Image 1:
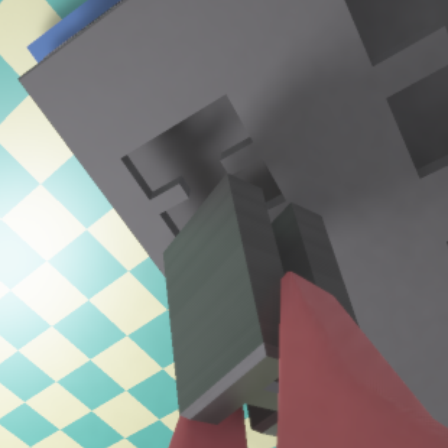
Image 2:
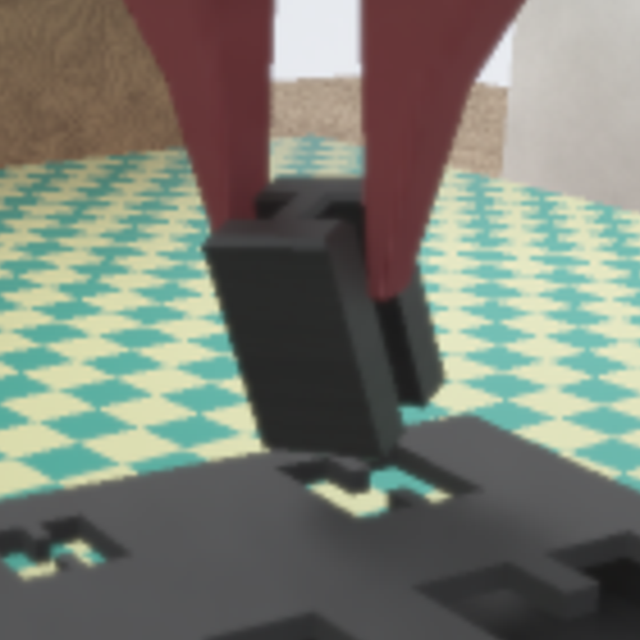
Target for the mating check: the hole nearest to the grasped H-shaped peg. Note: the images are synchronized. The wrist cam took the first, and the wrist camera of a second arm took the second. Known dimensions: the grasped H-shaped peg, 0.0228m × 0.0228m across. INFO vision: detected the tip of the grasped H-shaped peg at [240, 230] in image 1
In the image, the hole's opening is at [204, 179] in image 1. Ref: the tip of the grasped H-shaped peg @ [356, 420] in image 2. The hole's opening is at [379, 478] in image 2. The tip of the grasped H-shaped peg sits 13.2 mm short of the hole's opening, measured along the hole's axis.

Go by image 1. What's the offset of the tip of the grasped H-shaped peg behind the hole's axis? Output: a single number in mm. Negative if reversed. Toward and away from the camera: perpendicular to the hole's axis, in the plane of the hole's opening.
4.0

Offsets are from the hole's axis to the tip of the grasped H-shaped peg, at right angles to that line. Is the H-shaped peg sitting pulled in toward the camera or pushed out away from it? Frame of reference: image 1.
Pushed out away from the camera, 4.0 mm.

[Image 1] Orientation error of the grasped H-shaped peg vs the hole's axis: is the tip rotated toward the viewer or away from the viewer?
Toward

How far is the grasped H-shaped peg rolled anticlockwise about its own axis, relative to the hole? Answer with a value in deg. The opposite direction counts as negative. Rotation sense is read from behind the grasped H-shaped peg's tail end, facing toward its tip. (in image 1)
26

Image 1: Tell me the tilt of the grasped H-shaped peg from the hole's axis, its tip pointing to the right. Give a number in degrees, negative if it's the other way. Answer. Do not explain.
-12

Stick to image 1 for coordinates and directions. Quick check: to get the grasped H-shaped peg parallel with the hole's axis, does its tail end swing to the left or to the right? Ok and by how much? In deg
Left, 12°
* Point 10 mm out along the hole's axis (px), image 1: [200, 200]
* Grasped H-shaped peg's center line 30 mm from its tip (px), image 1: [266, 355]
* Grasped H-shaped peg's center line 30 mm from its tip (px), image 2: [312, 257]
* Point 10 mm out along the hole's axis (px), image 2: [382, 422]
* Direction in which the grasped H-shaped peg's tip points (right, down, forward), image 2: [0.15, 0.82, 0.54]
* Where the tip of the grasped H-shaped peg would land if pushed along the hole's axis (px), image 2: [353, 495]
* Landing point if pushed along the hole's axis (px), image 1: [241, 201]

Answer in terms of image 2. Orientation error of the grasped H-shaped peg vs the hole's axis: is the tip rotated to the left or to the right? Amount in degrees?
Right, 16°

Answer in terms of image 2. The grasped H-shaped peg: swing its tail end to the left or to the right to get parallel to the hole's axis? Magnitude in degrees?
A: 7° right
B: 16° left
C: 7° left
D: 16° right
D

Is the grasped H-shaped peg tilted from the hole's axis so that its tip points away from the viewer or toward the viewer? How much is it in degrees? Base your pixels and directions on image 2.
Away, 13°
